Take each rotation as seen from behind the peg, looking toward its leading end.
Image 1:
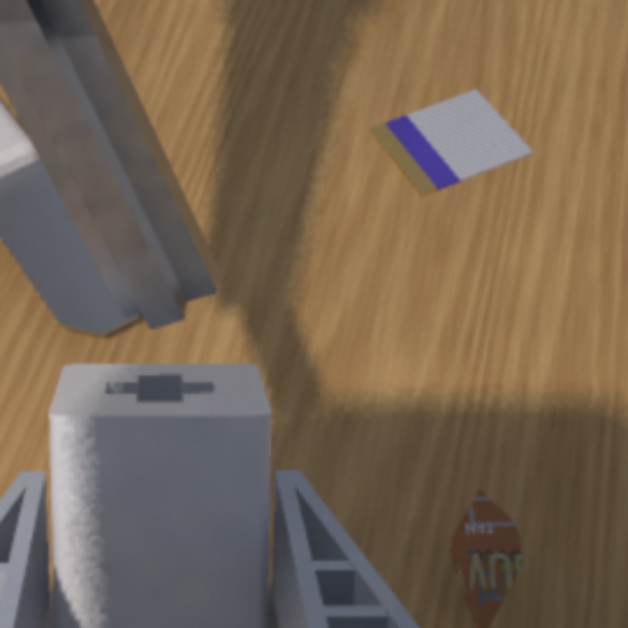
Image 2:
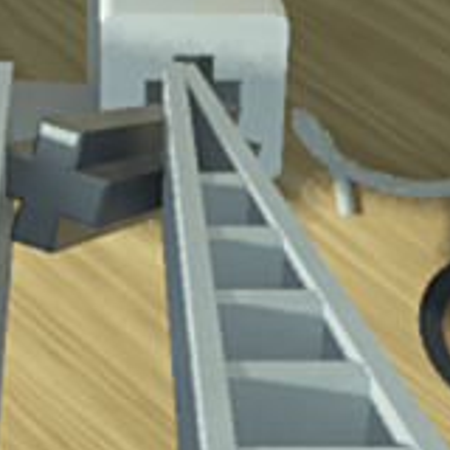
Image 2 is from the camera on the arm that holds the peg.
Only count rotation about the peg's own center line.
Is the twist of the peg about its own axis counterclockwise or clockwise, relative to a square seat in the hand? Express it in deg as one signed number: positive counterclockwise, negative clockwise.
-16
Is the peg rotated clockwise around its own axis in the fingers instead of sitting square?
yes
